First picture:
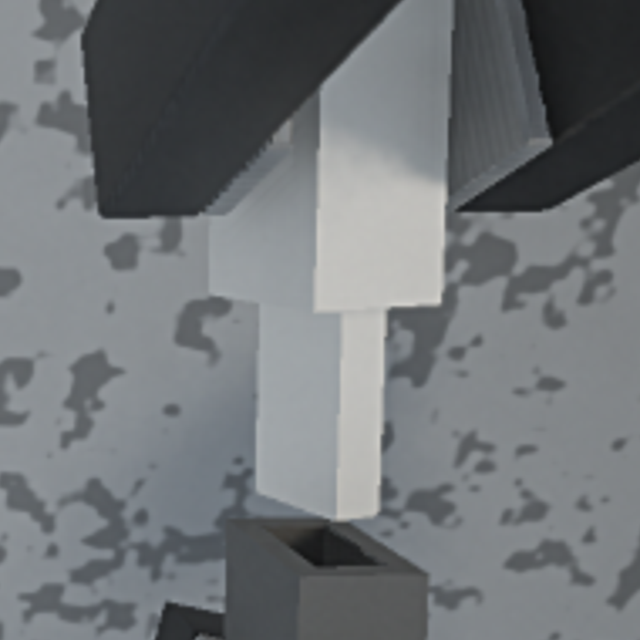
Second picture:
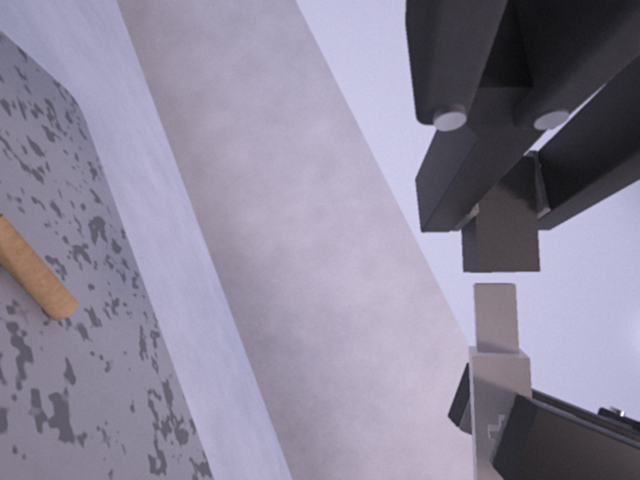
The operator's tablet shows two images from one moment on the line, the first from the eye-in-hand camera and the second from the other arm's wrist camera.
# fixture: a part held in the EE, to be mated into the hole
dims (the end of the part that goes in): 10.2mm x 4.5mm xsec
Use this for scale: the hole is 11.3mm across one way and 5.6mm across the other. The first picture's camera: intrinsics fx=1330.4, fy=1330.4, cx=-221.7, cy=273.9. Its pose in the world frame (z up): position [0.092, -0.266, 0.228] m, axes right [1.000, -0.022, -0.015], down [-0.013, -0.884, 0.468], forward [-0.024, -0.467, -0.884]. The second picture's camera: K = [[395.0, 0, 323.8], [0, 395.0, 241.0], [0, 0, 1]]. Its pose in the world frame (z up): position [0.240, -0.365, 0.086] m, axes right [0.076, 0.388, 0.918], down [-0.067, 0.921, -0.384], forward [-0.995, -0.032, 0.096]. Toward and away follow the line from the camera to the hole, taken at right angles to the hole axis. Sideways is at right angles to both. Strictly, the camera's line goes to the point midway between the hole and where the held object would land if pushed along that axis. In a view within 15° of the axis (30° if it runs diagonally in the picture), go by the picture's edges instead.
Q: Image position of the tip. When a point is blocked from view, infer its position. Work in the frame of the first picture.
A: (314, 504)
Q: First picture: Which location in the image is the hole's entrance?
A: (320, 544)
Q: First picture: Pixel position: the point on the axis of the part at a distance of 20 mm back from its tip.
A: (321, 278)
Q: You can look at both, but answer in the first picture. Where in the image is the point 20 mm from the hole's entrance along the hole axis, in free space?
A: (327, 315)
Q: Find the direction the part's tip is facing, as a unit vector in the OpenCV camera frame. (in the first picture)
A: [0.01, 0.99, 0.10]
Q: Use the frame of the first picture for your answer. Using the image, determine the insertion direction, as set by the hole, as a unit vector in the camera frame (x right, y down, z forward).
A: [0.02, 0.99, 0.11]
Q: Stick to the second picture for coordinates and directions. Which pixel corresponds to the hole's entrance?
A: (499, 272)
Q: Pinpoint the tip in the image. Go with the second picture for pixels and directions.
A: (493, 283)
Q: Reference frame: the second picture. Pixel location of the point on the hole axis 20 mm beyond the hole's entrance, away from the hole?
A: (503, 346)
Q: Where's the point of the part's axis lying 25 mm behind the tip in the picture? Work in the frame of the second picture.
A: (498, 377)
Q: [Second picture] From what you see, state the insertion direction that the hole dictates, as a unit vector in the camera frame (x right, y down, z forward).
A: [-0.02, -1.00, 0.07]
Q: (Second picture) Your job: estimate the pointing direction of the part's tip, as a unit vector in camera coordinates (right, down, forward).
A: [-0.02, -1.00, 0.07]
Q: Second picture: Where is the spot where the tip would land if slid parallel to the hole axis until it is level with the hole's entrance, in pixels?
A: (493, 272)
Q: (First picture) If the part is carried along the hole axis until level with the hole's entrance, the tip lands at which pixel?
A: (313, 537)
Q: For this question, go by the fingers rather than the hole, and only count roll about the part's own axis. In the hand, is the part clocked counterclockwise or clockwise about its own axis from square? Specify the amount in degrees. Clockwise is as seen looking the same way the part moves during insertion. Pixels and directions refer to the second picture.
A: 17.6 degrees counterclockwise
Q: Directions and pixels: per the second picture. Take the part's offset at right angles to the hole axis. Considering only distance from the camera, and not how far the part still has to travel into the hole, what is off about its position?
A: It is too close to the camera
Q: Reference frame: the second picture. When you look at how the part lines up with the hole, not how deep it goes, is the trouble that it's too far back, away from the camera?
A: No
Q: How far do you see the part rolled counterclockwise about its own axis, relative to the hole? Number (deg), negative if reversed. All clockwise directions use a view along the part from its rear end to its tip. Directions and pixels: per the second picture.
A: 17.6
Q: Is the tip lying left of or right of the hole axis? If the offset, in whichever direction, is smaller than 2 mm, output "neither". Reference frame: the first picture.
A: neither
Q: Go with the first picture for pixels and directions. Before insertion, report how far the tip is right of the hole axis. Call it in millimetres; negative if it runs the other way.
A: -0.6
